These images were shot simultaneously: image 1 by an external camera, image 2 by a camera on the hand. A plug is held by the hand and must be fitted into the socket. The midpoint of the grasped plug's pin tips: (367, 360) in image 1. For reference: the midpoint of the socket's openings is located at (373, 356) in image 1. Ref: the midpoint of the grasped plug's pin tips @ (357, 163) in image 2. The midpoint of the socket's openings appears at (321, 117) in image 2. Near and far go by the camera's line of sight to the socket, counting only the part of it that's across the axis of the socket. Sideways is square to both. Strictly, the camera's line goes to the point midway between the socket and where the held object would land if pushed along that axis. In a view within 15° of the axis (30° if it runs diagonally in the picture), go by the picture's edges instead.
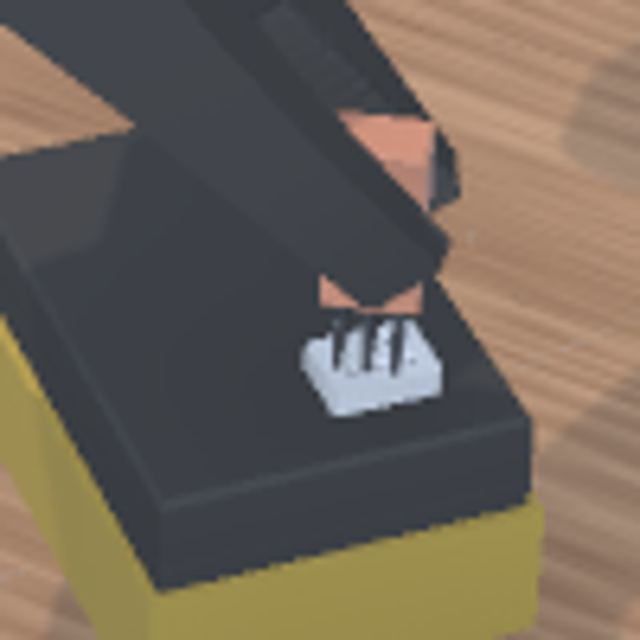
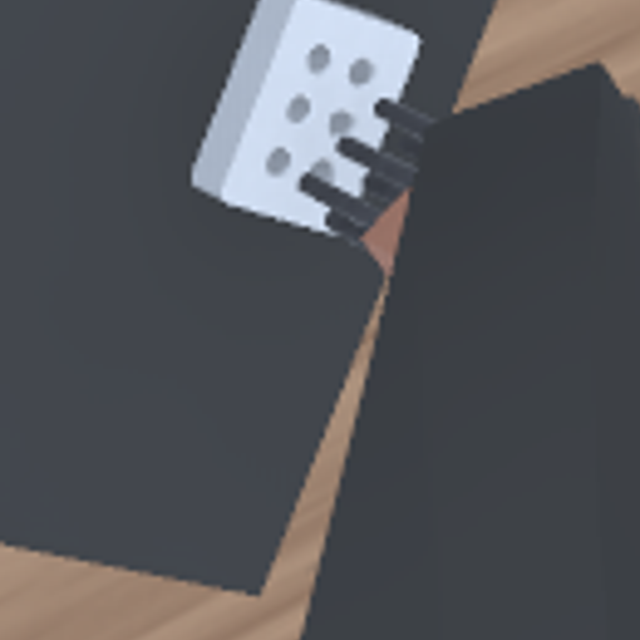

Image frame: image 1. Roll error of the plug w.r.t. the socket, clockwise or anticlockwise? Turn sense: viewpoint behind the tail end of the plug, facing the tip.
clockwise

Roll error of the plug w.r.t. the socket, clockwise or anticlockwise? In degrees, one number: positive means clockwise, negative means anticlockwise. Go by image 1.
30

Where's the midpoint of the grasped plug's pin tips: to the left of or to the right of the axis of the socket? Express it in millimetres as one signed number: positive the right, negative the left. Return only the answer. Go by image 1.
0

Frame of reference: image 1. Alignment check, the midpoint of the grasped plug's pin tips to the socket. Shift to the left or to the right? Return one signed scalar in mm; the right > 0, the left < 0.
0

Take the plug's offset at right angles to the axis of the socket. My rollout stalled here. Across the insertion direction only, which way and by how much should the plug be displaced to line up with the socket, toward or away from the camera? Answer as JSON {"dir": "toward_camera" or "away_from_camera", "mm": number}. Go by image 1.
{"dir": "away_from_camera", "mm": 2}

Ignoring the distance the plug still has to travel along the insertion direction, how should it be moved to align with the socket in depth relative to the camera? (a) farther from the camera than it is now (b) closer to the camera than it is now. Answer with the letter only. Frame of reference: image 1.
a
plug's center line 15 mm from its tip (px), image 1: (376, 224)
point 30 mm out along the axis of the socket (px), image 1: (390, 81)
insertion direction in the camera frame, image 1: [-0.06, 0.85, 0.53]
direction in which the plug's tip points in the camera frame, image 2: [-0.64, -0.29, 0.71]
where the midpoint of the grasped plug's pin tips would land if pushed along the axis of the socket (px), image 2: (341, 155)
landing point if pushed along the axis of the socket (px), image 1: (367, 372)

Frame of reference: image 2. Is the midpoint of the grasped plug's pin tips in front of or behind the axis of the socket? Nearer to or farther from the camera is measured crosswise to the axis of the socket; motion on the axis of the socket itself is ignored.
behind
